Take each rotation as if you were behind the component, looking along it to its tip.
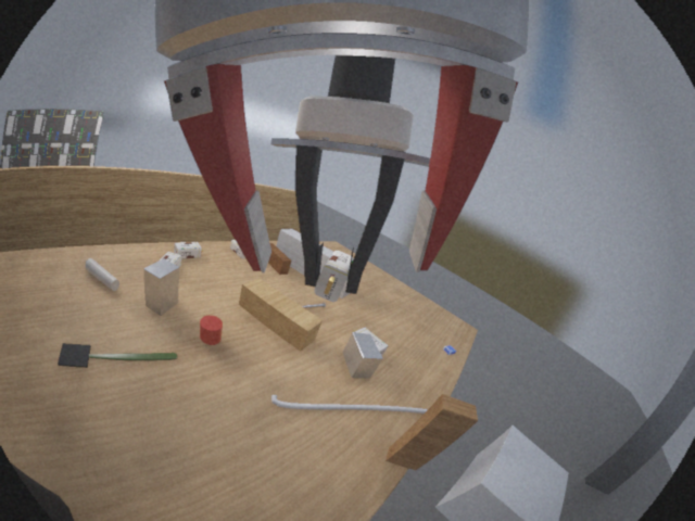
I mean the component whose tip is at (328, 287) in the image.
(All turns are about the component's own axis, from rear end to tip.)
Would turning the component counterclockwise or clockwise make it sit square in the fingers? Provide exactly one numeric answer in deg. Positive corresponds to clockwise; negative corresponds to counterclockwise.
14
